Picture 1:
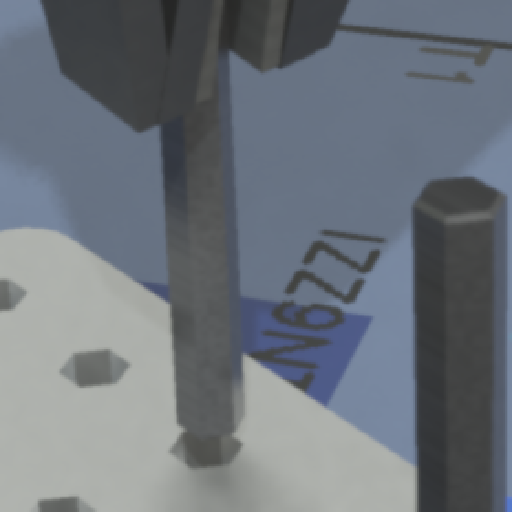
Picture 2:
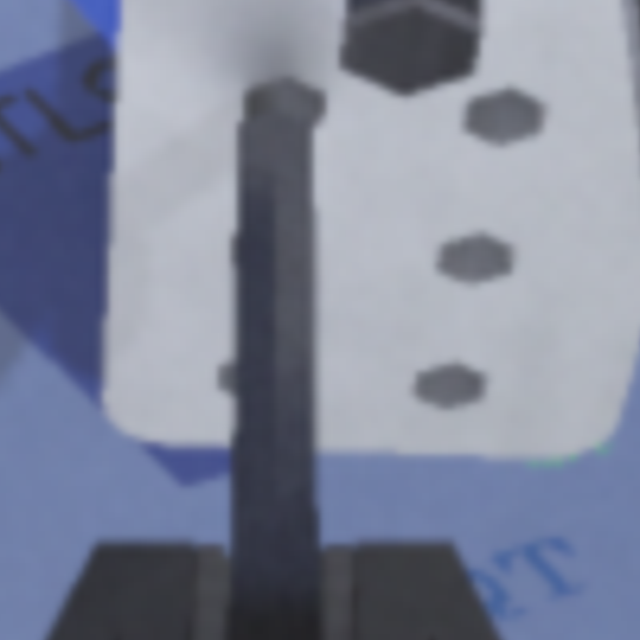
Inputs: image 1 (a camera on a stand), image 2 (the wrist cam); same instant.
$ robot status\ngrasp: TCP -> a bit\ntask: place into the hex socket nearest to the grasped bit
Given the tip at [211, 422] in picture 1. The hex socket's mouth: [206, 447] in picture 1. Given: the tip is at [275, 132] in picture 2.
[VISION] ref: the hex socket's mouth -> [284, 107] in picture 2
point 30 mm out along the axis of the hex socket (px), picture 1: [187, 82]
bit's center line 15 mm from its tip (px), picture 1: [202, 244]
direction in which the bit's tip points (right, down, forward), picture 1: [0.07, 0.90, 0.43]
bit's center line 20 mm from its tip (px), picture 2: [274, 431]
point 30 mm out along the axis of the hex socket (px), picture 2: [284, 571]
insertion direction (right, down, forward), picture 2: [-0.01, -0.67, 0.75]
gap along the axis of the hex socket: 2.0 mm
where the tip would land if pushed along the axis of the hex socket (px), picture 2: [276, 105]
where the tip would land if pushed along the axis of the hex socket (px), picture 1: [212, 445]
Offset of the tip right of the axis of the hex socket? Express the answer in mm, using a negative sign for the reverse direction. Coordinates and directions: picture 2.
-0.5
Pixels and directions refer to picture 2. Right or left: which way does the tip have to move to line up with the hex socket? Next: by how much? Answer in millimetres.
0.5 mm right
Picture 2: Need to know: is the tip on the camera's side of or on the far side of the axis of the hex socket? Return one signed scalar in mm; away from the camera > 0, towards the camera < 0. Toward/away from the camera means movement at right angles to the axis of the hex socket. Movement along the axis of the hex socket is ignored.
-0.1
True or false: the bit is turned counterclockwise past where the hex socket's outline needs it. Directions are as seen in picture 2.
True
